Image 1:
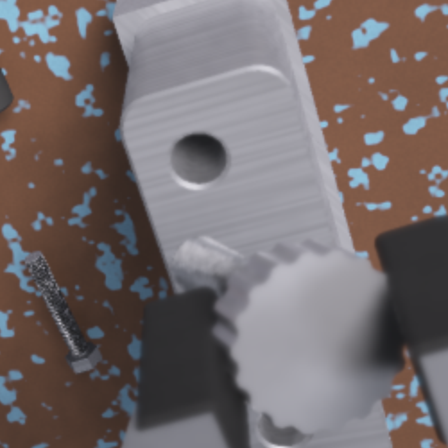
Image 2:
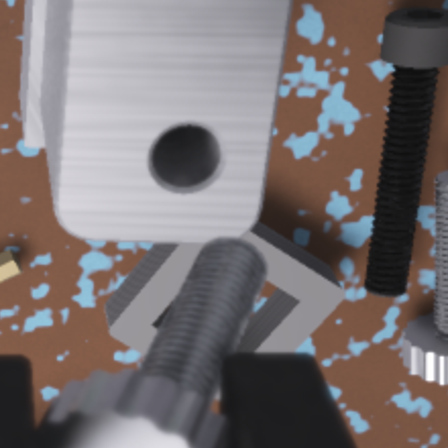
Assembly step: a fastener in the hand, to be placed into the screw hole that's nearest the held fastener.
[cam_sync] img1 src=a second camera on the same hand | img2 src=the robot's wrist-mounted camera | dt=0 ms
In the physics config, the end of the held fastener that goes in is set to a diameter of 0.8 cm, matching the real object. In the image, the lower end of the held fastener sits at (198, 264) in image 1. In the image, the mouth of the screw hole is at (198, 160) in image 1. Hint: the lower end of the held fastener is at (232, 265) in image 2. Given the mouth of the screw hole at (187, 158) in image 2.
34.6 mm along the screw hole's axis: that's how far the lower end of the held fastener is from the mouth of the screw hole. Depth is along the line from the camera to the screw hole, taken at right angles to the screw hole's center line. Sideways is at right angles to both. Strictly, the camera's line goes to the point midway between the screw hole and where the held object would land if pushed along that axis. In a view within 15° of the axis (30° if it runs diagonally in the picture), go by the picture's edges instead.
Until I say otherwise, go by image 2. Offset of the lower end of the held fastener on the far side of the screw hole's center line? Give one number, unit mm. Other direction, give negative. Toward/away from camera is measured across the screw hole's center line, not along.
0

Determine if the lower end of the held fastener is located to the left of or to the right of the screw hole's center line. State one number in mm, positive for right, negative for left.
0

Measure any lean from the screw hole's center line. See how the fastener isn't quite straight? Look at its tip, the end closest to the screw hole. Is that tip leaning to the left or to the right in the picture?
Right
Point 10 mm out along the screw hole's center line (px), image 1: (198, 186)
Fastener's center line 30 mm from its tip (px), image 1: (285, 320)
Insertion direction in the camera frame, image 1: [0.14, -0.43, 0.89]
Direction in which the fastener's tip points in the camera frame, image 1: [-0.17, -0.14, 0.98]
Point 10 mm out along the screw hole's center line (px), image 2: (198, 185)
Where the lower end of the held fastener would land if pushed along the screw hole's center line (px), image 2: (187, 157)
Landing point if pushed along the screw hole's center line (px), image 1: (198, 161)

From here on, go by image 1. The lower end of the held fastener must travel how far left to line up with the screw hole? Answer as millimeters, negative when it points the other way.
0
